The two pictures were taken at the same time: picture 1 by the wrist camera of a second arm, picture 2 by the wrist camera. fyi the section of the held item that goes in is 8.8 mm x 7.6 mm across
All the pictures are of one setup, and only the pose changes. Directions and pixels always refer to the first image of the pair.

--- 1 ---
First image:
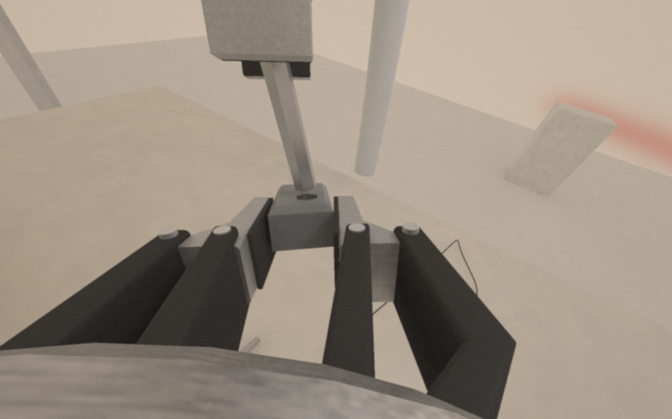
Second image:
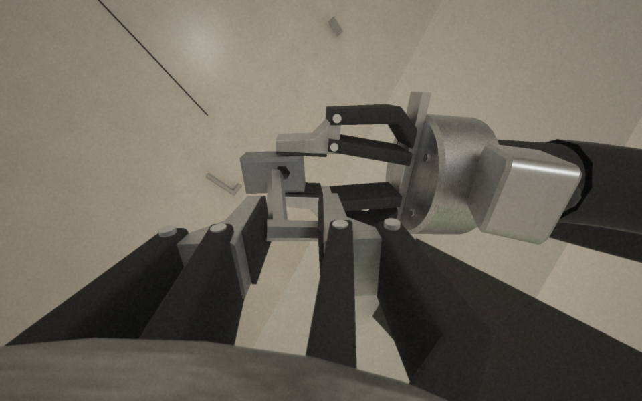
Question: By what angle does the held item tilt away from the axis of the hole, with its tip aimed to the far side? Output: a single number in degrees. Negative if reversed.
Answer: 10
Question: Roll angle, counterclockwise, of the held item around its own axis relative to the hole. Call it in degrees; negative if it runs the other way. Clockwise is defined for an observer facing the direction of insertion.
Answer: -11
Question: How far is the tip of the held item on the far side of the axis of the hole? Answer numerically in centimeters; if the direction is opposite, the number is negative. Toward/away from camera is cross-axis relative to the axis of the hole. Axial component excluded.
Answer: 0.37
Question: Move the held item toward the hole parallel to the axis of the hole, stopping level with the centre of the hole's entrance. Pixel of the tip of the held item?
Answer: [306, 194]

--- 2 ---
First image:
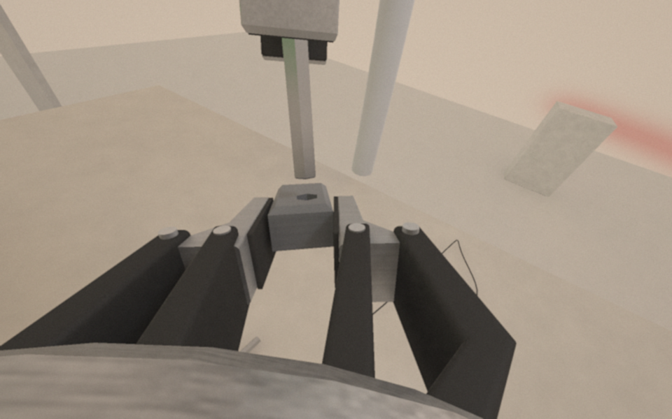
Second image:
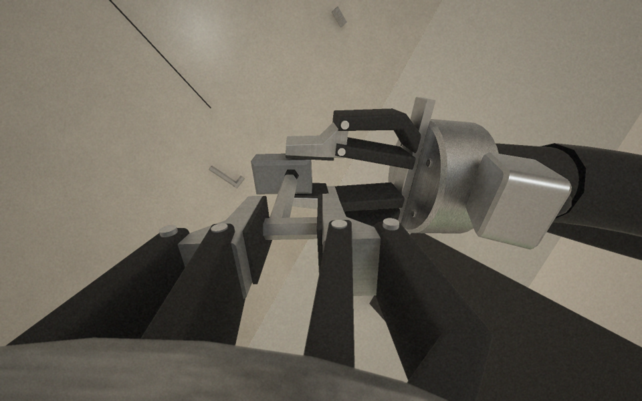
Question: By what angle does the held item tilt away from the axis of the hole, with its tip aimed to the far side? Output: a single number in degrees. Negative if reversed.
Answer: 0
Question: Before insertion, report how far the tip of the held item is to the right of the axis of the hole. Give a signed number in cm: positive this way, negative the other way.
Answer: 0.00
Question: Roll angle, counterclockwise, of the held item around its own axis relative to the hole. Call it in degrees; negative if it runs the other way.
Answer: 0
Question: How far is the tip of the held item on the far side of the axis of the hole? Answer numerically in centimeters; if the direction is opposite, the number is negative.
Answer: 0.00
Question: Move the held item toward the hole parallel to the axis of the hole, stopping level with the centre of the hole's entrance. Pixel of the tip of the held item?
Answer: [306, 196]

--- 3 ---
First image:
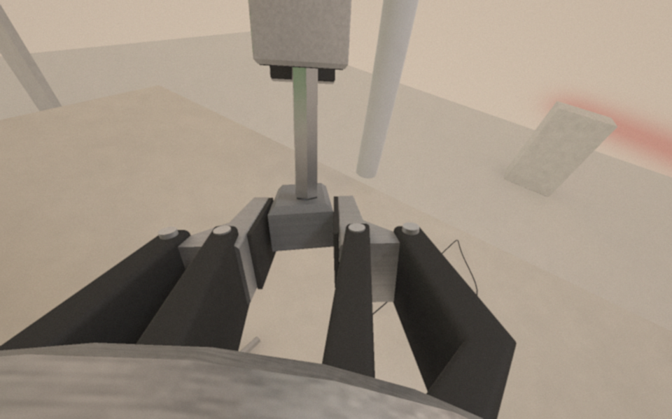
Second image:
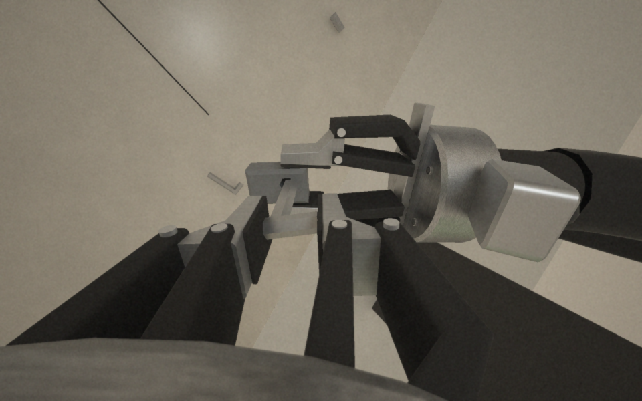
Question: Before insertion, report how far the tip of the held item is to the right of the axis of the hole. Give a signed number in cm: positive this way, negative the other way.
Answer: -0.02
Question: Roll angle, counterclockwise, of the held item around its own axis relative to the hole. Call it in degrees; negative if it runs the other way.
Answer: 6
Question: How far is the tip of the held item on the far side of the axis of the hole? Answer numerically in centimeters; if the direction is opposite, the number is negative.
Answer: -0.21
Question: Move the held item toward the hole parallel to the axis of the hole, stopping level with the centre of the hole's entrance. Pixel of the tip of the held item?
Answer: [306, 198]
